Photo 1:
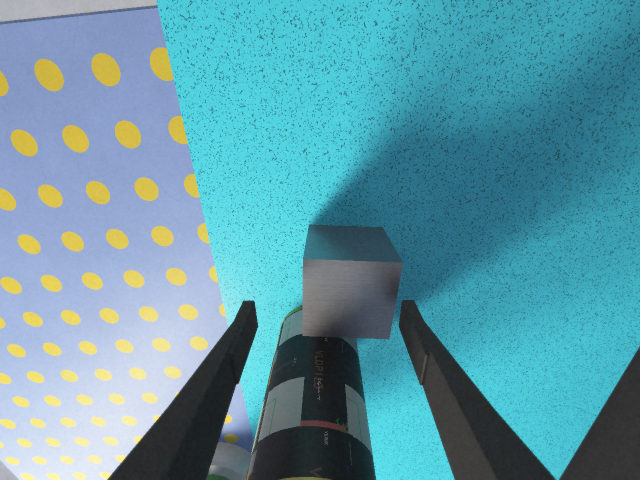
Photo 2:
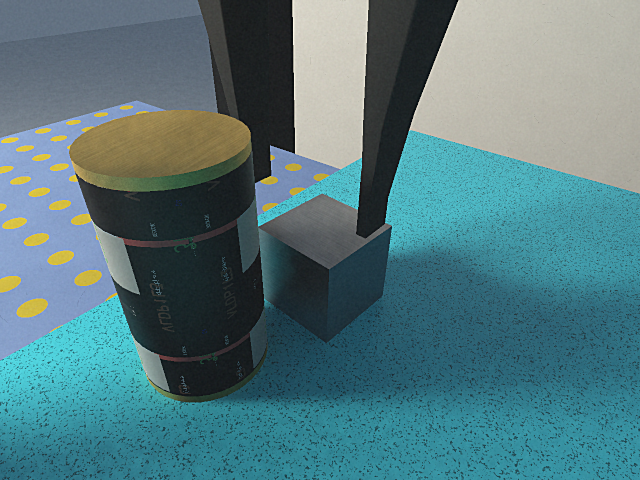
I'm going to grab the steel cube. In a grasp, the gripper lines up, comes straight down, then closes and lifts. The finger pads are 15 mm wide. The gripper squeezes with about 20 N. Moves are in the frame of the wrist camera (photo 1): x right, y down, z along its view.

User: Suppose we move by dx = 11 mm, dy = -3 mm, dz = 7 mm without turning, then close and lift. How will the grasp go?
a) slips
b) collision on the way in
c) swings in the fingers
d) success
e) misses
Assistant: e
